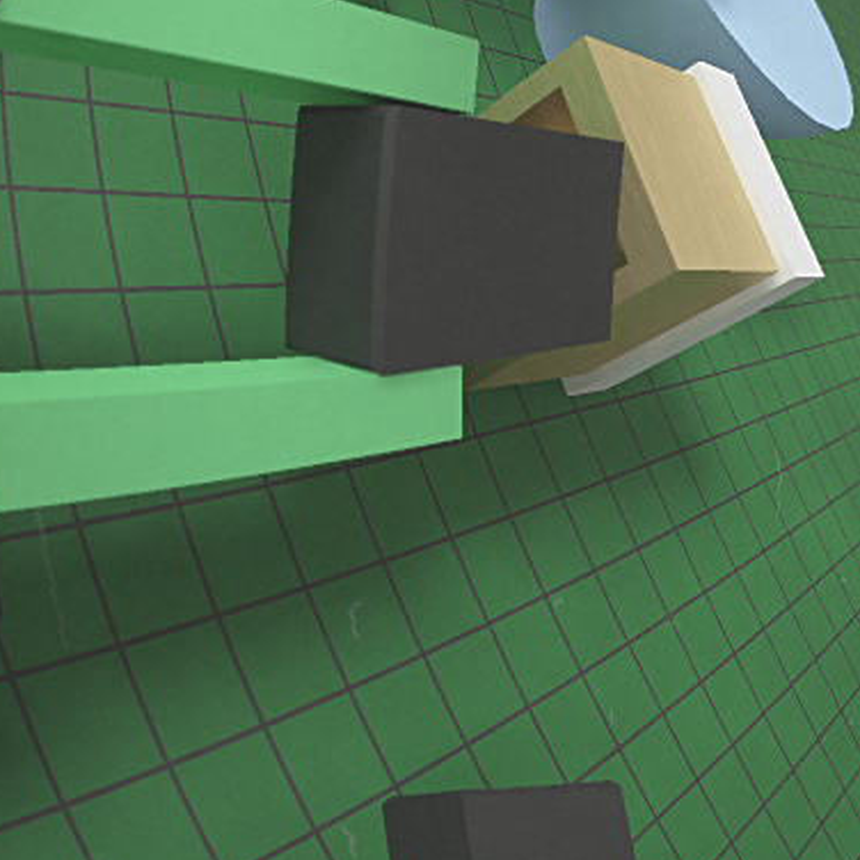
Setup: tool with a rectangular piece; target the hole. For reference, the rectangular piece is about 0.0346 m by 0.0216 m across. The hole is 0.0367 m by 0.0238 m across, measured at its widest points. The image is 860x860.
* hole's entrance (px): (546,202)
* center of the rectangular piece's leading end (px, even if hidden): (571,236)
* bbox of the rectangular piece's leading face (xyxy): [524, 145, 622, 332]
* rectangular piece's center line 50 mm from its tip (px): (359,234)
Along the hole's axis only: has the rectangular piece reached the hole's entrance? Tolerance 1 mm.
yes
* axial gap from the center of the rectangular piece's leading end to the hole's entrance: 0.9 mm
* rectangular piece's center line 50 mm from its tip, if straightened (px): (355,221)
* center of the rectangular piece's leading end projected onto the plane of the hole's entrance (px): (573,236)
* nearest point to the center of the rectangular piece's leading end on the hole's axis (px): (543,201)
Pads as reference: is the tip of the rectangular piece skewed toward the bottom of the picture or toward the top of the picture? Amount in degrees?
up, 2°
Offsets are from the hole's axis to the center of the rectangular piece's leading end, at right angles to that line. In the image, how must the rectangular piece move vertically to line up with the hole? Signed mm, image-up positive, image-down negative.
+5.8 mm
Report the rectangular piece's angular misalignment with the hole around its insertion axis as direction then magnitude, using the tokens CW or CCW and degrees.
CW 32
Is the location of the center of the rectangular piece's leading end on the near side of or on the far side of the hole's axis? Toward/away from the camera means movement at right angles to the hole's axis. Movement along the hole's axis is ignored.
near side
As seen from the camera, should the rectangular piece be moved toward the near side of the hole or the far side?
far
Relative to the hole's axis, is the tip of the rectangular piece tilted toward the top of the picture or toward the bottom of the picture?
up
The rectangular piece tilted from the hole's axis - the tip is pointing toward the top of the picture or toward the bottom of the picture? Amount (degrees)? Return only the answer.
up, 2°
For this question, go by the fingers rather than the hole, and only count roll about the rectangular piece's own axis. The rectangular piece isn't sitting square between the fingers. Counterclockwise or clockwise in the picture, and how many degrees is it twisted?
Clockwise, 3°
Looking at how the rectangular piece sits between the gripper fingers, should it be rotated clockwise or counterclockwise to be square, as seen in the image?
Counterclockwise
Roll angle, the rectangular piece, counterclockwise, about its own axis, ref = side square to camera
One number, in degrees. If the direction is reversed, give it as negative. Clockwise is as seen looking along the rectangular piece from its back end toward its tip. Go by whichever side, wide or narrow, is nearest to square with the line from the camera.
-5
